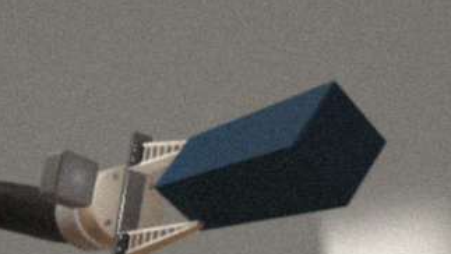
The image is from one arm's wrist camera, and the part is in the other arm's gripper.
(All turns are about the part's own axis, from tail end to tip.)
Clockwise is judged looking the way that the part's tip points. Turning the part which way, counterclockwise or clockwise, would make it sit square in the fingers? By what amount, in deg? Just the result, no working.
clockwise, 27°

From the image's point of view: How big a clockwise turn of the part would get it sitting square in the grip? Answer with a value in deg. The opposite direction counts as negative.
-27

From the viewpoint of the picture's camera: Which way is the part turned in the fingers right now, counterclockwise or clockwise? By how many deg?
clockwise, 27°

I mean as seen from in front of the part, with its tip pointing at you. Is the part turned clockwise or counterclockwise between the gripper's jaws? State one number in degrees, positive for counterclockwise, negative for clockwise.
-27
